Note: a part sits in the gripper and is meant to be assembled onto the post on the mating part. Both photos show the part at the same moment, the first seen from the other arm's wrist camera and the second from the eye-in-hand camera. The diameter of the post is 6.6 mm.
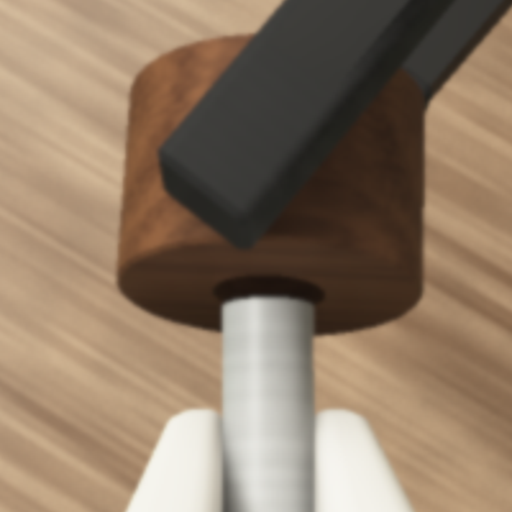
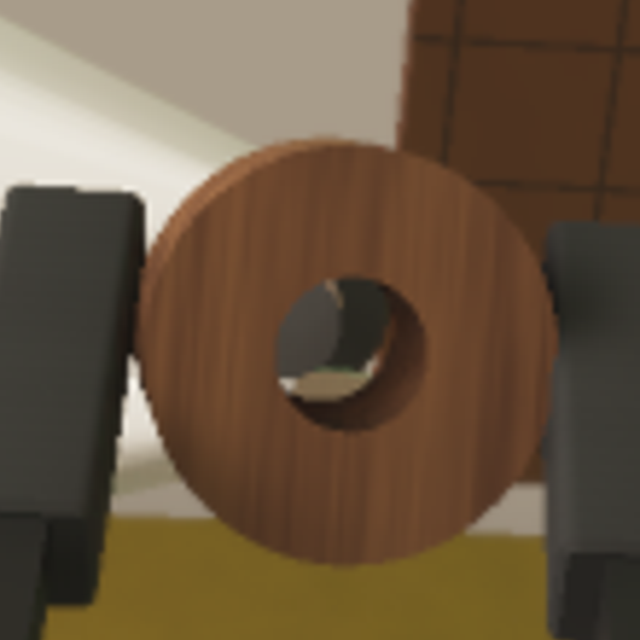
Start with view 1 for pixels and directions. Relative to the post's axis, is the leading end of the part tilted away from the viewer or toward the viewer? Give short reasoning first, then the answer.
Leading end at [268, 293]
10 mm back along its center line: [274, 170]
If it were straight, that would be at [268, 164]
The difference has a component of 4.4 px away from the viewer
At about 3.93 px/mm, that's 4.4 / 3.93 = 1.1 mm
Its tail end leans asin(1.1 / 10) = 6° that way, so its leading end points toward the viewer
=> Toward

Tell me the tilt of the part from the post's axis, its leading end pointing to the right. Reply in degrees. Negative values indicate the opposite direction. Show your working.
Leading end at [268, 293]
10 mm back along its center line: [274, 170]
If it were straight, that would be at [268, 164]
The difference has a component of 5.7 px to the right
At about 13.14 px/mm, that's 5.7 / 13.14 = 0.4 mm
Its tail end leans asin(0.4 / 10) = 2° that way, so its leading end points to the left
=> -2

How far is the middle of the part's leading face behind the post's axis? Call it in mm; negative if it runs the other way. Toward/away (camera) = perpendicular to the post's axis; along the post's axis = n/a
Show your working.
Leading end at [268, 293], post at [268, 307]
Gap along the axis ≈ 1.5 mm
Pushed straight on, it lands at [268, 313]
Its miss has a component of 6.0 px away from the viewer
Scale that way ≈ 2.73 px/mm
Offset = 6.0 / 2.73 = 2.2 mm
=> 2.2
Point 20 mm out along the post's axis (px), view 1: [267, 47]
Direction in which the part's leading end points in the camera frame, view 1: [-0.05, 0.95, -0.29]
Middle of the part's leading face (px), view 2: [322, 328]
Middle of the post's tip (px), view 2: [286, 323]
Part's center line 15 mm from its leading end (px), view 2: [351, 353]
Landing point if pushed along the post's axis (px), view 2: [322, 327]
